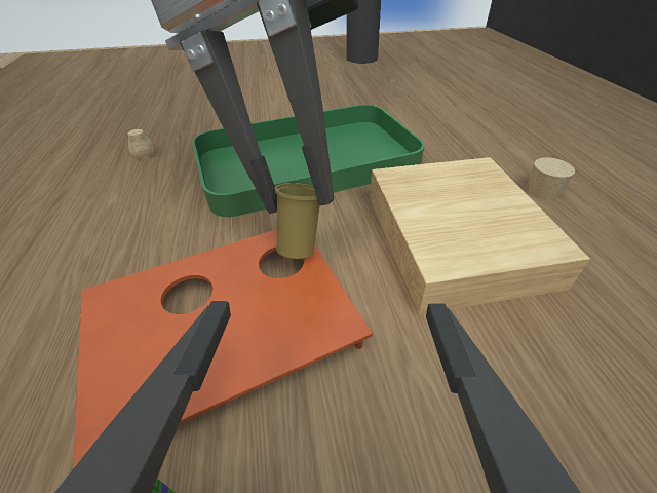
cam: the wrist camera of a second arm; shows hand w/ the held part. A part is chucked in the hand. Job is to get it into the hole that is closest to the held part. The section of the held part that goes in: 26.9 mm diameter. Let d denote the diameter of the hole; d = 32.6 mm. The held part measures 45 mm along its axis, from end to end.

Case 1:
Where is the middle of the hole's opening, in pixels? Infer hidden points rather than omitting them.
[281, 261]
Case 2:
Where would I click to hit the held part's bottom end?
[295, 249]
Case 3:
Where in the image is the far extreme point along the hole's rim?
[279, 246]
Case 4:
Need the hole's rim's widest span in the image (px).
46 px
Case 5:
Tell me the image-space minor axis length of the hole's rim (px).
32 px
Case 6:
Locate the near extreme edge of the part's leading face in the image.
[298, 258]
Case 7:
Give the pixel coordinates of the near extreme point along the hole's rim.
[283, 278]
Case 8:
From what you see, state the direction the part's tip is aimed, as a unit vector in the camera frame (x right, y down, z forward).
[-0.12, 0.91, 0.40]
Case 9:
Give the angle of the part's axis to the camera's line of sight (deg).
64°
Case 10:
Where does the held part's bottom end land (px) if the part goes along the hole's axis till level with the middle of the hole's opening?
[296, 255]
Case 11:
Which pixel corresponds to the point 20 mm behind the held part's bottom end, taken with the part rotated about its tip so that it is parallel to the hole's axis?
[292, 228]
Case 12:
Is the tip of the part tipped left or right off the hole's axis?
left
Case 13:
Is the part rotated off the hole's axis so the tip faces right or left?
left
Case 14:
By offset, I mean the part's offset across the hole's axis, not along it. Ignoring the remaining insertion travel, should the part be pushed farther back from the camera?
No.
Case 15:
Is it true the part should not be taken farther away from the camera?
Yes
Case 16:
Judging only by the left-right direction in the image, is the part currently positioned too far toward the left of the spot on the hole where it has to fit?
No
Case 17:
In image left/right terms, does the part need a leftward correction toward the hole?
Yes
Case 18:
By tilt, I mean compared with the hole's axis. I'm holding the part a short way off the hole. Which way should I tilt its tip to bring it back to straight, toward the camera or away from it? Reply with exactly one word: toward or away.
away
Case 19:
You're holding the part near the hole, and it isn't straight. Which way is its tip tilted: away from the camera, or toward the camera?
toward
